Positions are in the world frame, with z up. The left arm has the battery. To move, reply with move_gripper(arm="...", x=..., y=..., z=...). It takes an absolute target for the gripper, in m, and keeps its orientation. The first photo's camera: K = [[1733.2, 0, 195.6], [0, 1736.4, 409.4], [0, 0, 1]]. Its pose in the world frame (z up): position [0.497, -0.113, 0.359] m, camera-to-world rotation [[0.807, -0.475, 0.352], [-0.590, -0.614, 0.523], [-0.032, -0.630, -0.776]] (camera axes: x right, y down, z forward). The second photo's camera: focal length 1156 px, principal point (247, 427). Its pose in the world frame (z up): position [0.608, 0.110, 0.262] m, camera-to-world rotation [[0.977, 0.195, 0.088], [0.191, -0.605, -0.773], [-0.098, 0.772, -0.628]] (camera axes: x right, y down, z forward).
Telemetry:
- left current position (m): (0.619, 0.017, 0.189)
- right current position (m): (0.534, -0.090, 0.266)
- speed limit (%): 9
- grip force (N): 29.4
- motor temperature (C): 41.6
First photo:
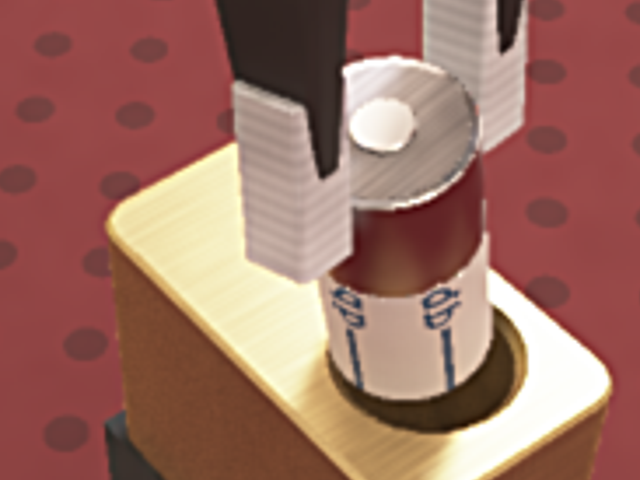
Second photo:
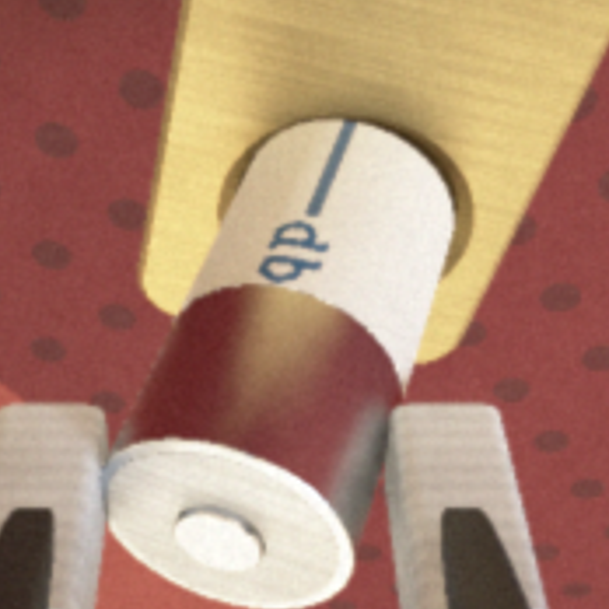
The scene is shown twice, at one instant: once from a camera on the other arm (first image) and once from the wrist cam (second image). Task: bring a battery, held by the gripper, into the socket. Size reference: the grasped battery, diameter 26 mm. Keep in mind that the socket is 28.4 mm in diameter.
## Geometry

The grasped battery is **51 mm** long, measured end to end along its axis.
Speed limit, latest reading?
9%

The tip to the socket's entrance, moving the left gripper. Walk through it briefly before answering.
Now at (0.619, 0.017, 0.189)
Move by (0.001, -0.004, -0.003)
x: 0.619 + 0.001 = 0.620
y: 0.017 - 0.004 = 0.013
z: 0.189 - 0.003 = 0.186
Answer: move_gripper(arm="left", x=0.620, y=0.013, z=0.186)

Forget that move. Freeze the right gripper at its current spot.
move_gripper(arm="right", x=0.534, y=-0.090, z=0.266)
